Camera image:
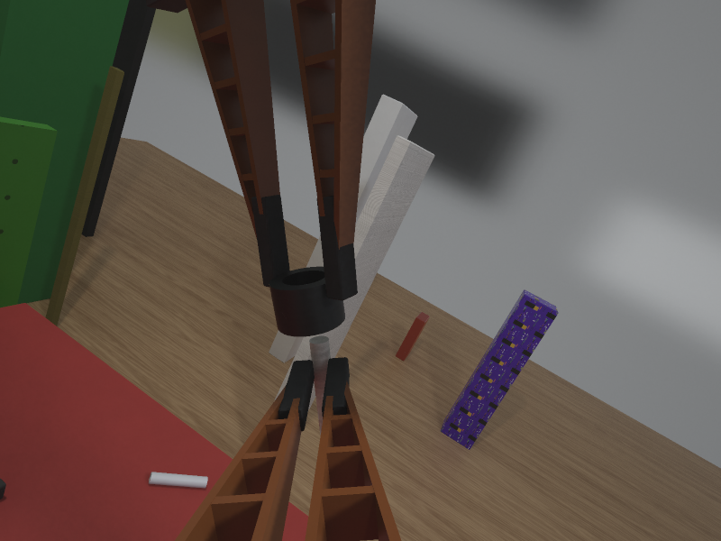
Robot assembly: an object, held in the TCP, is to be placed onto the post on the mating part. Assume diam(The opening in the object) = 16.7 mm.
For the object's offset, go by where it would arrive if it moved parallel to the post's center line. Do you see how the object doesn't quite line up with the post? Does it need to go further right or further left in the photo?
It needs to go further right.
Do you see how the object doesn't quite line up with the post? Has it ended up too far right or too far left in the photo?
It's ended up too far left.
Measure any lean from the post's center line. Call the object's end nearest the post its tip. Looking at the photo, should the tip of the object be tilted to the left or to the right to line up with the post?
To the left.
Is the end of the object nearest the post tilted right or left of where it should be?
right
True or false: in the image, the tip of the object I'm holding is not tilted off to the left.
True
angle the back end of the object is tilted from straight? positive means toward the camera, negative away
+2°
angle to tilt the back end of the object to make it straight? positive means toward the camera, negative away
-2°
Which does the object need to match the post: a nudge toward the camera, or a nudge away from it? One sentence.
It needs a nudge away from the camera.
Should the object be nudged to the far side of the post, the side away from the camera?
Yes
